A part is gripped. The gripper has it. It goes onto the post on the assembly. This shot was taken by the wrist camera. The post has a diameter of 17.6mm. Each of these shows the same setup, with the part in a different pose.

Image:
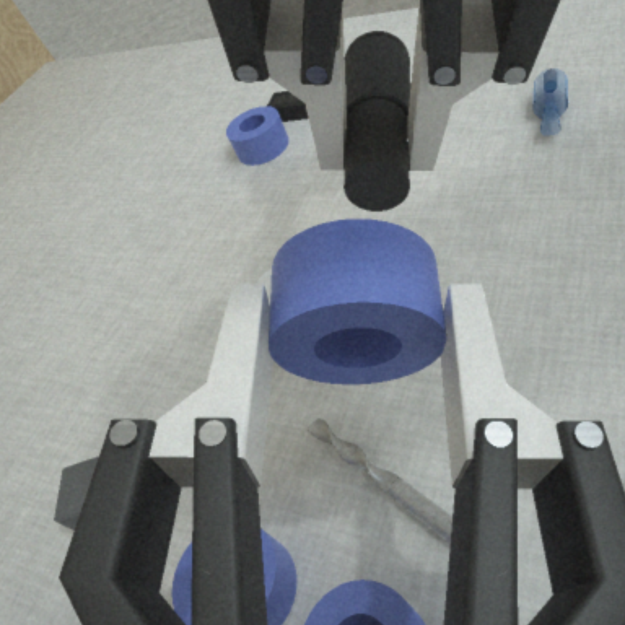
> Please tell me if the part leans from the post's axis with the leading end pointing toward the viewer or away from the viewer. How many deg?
toward, 2 degrees

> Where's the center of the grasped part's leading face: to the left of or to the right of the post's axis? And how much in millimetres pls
left, 5 mm

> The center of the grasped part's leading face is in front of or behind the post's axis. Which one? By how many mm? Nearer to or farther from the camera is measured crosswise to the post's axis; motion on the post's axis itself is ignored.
in front, 2 mm

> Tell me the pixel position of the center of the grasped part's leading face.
(354, 271)

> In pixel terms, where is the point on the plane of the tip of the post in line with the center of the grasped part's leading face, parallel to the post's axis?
(356, 180)

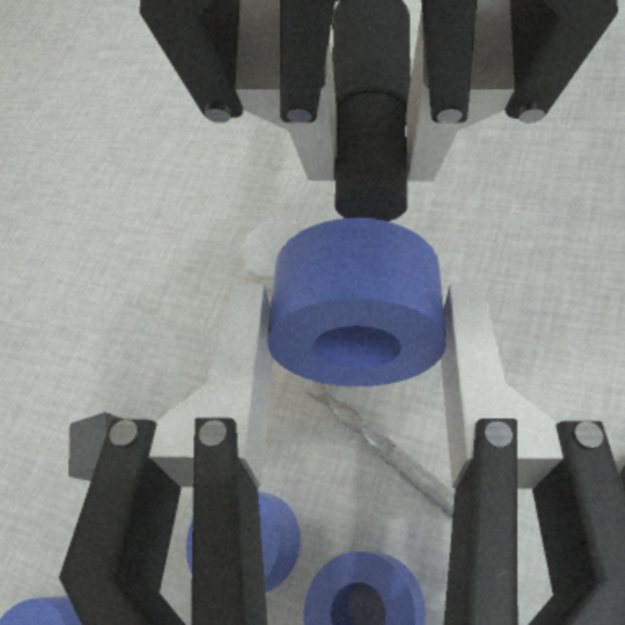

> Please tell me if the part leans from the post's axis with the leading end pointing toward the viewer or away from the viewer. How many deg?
away, 14 degrees

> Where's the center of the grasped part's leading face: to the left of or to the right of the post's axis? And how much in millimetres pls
left, 3 mm

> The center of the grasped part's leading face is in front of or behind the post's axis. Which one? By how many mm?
behind, 1 mm

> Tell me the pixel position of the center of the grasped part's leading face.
(357, 273)

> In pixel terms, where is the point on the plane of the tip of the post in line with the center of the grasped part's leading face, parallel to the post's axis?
(357, 209)

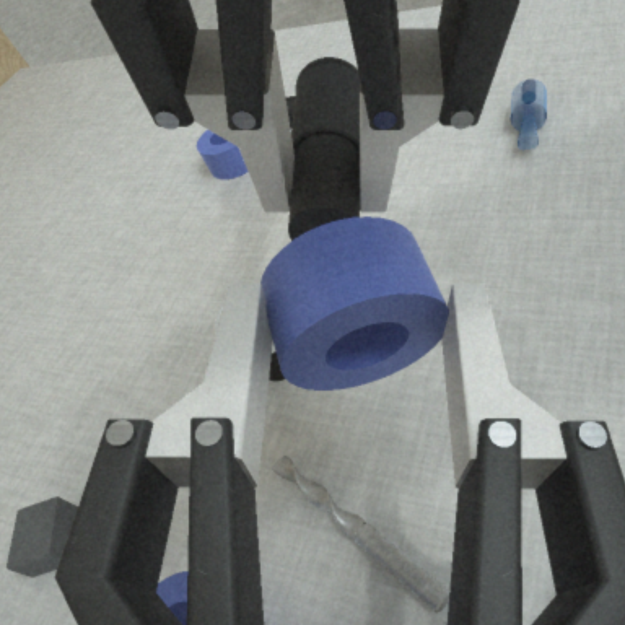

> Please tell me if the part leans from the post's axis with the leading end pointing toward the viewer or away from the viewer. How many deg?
0 degrees

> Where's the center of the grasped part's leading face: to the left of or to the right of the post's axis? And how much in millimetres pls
right, 4 mm

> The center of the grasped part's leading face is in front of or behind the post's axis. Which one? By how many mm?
in front, 1 mm

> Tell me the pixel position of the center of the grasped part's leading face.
(340, 274)

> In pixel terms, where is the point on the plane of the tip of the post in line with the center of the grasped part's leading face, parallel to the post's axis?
(341, 231)

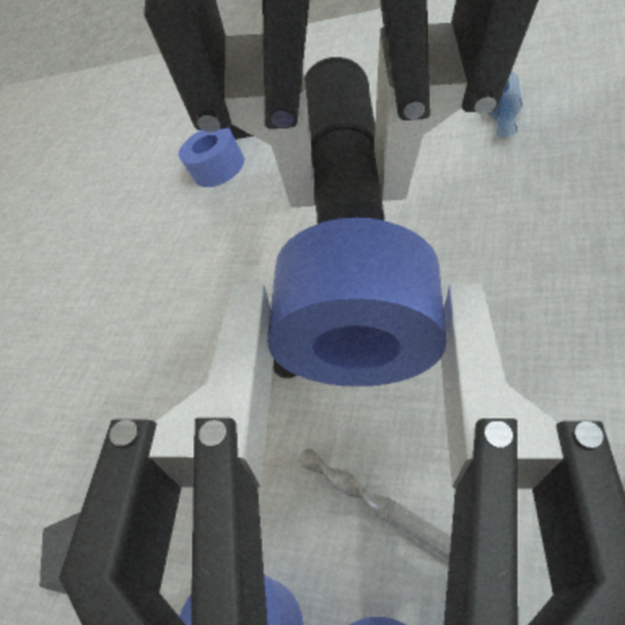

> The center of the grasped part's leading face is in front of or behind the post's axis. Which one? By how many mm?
in front, 4 mm

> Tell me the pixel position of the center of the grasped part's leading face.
(357, 273)

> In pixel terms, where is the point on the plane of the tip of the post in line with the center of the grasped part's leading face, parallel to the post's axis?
(350, 212)

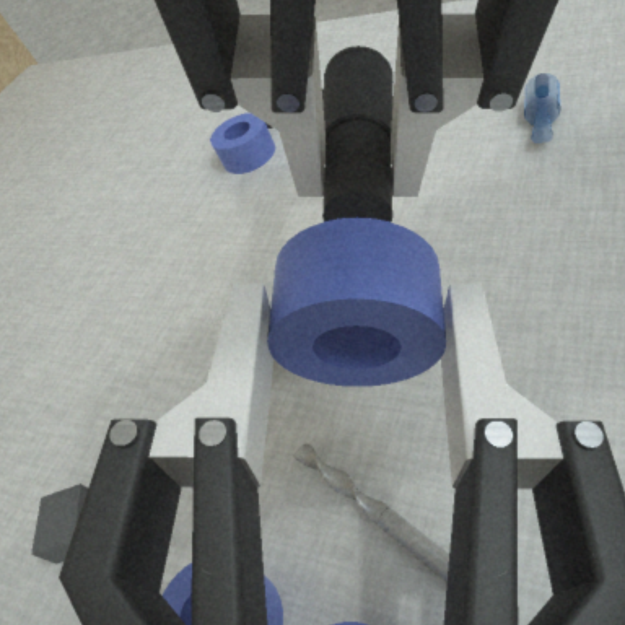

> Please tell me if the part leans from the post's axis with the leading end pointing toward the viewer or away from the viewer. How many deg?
0 degrees

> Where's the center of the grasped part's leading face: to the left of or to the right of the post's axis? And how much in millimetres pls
0 mm

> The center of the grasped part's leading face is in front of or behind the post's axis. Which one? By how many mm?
0 mm

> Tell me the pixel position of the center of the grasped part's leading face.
(357, 273)

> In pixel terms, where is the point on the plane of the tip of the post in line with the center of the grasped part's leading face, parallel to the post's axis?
(357, 216)

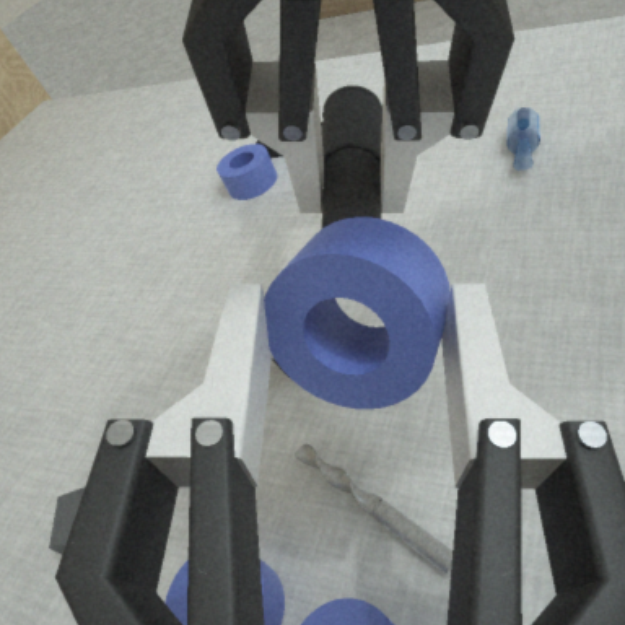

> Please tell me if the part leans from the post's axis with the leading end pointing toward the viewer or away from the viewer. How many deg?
away, 23 degrees

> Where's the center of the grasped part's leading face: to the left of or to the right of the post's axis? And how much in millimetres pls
right, 5 mm

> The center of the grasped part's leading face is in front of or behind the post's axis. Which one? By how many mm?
in front, 12 mm

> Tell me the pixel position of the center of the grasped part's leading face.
(371, 292)

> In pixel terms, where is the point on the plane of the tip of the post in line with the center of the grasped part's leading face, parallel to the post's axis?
(369, 198)

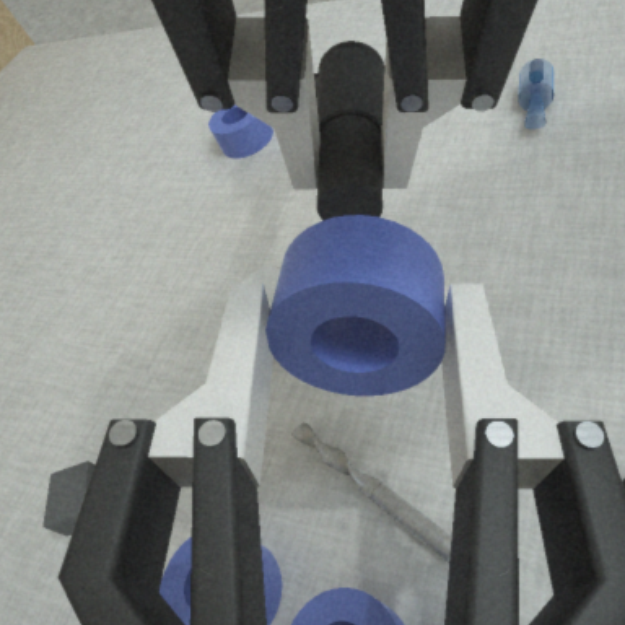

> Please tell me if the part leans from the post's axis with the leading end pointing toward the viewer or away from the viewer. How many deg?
away, 11 degrees

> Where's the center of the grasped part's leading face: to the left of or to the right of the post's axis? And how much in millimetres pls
right, 3 mm

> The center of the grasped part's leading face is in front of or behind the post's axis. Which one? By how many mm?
in front, 4 mm

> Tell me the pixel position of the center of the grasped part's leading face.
(362, 279)

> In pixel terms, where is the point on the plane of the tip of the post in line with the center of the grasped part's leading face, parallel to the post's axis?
(362, 199)

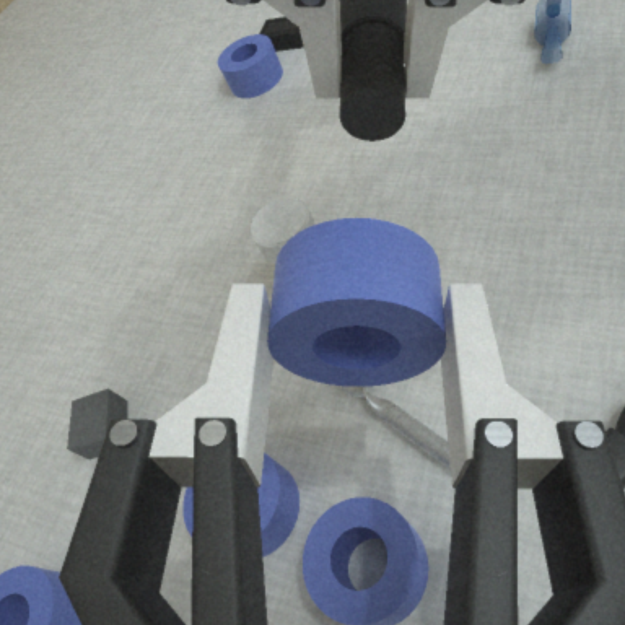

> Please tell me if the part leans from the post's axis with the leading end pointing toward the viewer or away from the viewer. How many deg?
away, 6 degrees

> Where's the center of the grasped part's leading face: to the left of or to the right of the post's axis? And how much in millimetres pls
left, 4 mm

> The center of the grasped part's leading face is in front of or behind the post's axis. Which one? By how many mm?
behind, 3 mm

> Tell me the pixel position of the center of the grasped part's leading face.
(357, 273)

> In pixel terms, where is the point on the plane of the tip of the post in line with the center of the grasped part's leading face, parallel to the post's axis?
(359, 125)
